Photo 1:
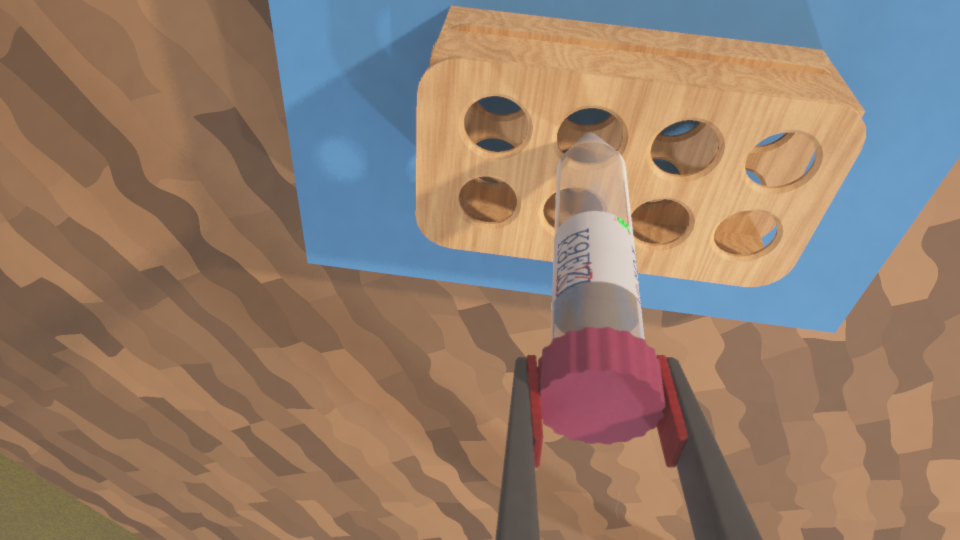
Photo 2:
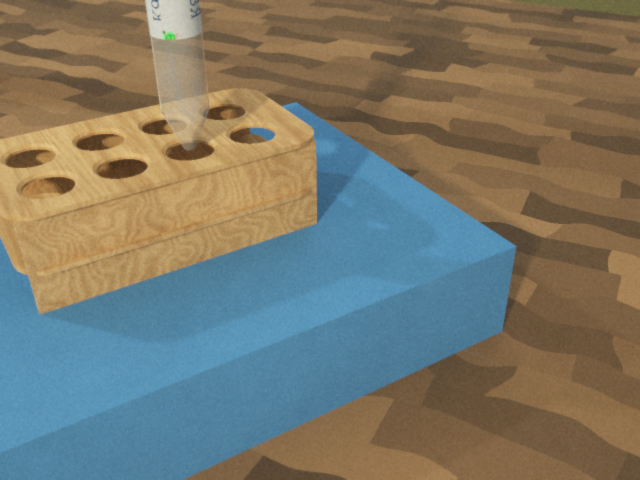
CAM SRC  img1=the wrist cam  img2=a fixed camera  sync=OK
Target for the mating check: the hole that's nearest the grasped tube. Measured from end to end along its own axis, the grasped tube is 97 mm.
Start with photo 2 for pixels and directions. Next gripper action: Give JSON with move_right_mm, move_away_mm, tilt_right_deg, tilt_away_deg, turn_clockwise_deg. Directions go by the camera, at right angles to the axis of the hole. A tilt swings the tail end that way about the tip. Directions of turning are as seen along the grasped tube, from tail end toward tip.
{"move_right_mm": 0.0, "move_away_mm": 0.0, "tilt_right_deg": 0, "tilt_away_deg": 0, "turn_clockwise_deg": 0}
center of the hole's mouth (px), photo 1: (589, 139)
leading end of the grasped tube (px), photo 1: (589, 139)
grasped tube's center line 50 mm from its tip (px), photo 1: (593, 247)
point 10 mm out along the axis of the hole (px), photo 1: (590, 157)
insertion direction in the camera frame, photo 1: [0.11, -0.67, 0.73]
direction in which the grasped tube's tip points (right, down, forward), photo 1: [0.11, -0.67, 0.73]
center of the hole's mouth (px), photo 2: (189, 148)
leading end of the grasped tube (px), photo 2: (189, 147)
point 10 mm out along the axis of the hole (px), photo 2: (187, 125)
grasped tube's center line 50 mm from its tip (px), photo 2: (175, 26)
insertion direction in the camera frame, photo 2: [0.01, 0.84, 0.55]
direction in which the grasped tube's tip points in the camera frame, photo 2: [0.01, 0.84, 0.55]
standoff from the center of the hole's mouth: 0.2 mm
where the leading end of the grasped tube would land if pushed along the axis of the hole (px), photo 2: (189, 148)
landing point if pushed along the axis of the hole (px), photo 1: (589, 139)
